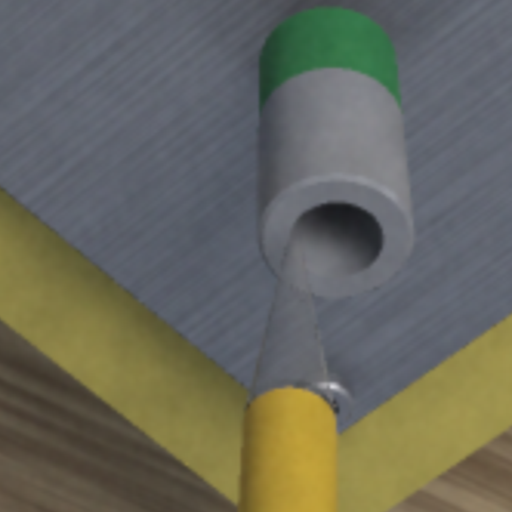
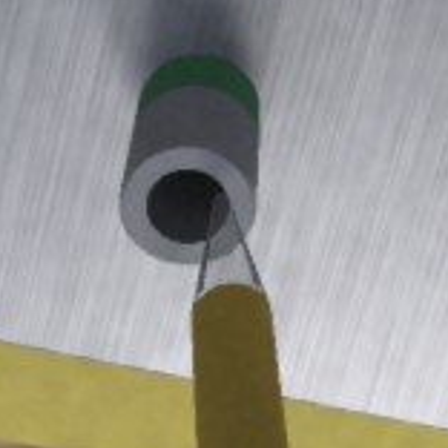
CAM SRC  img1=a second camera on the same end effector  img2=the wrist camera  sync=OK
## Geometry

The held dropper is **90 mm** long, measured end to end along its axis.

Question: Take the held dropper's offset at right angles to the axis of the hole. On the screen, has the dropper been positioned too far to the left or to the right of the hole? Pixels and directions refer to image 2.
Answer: It has been positioned too far to the right.

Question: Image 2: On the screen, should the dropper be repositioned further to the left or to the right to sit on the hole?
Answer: It should be repositioned further to the left.

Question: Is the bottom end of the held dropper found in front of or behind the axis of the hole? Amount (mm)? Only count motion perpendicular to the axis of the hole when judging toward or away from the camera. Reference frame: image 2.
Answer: in front, 1.8 mm

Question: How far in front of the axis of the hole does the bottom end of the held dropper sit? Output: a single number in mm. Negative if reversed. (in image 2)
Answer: 1.8

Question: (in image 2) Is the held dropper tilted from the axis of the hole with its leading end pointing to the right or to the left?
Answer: left

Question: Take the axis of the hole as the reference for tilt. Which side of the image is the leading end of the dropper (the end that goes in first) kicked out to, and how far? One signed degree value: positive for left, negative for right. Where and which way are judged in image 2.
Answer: 4°

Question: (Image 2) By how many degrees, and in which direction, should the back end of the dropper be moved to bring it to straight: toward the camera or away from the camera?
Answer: 3°, toward the camera
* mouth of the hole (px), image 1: (336, 240)
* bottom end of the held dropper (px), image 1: (293, 247)
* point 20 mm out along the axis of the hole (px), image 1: (345, 431)
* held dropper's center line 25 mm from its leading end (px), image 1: (288, 473)
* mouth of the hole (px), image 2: (187, 206)
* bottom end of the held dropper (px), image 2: (221, 198)
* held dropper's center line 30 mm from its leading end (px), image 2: (237, 384)
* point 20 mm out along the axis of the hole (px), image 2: (175, 310)
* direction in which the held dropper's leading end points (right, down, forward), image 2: [-0.19, -0.39, 0.90]
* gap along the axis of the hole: 1.5 mm
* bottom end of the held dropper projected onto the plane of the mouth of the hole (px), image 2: (222, 191)
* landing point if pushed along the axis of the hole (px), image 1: (293, 235)
